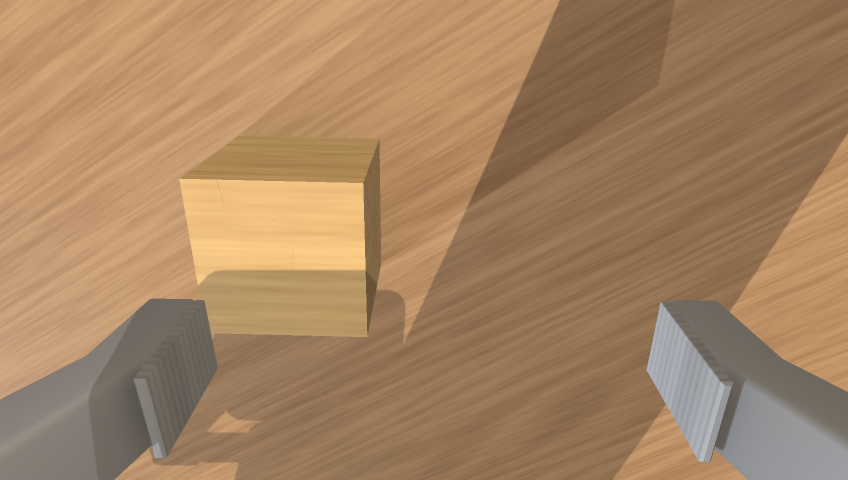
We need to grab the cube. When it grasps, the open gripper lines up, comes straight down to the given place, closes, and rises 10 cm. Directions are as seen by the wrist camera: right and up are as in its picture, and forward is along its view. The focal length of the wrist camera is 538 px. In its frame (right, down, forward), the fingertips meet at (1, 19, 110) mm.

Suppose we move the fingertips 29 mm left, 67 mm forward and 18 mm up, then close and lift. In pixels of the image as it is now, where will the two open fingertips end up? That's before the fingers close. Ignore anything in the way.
(205, 244) and (477, 244)

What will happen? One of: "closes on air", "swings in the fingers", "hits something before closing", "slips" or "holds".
holds

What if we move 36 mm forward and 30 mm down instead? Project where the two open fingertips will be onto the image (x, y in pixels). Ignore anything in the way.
(264, 422) and (596, 424)

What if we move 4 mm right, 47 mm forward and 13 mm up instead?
(288, 261) and (598, 261)
